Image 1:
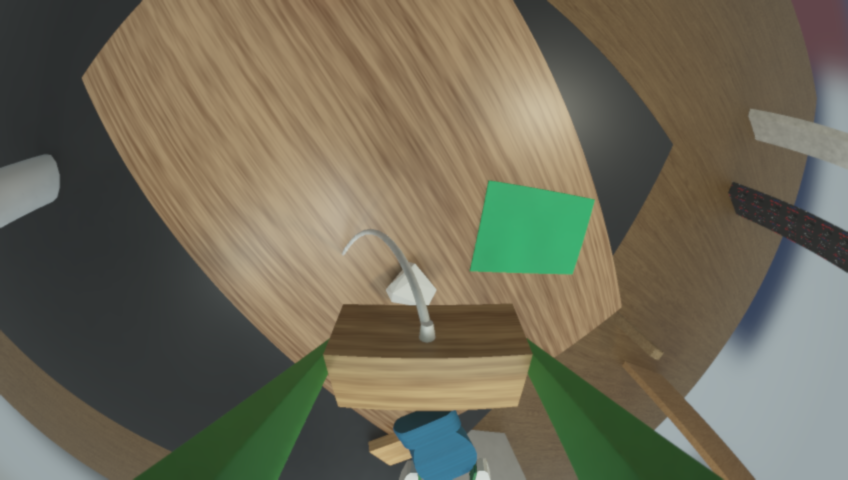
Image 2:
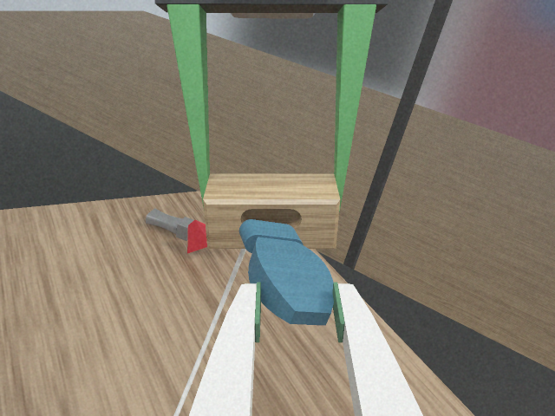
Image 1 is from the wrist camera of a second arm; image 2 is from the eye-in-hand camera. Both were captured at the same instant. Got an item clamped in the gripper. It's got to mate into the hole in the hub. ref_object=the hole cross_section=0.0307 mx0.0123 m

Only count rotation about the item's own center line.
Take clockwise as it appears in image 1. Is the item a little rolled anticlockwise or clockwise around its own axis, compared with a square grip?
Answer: Anticlockwise
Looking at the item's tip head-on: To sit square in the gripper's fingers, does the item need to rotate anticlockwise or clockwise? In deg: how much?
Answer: Clockwise, 18°
